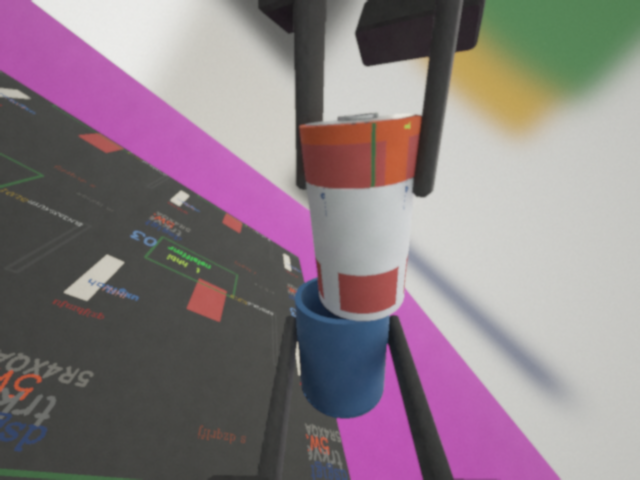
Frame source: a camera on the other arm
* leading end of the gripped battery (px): (360, 289)
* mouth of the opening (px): (341, 294)
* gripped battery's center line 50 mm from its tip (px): (358, 160)
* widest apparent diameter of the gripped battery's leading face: 84 px
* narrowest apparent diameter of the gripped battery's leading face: 55 px
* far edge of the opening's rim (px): (343, 275)
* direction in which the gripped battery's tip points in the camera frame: [0.09, 0.88, 0.47]
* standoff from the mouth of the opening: 2.9 mm
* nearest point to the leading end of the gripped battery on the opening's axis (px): (341, 287)
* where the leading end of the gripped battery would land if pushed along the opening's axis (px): (360, 296)
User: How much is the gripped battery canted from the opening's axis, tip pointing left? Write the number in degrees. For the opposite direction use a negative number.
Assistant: -2
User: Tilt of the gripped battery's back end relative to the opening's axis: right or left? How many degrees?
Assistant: left, 2 degrees
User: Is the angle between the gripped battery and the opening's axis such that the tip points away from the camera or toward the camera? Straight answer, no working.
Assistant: away
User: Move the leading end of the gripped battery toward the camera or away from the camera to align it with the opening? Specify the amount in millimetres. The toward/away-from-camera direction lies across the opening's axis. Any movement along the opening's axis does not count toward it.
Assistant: away, 0.9 mm
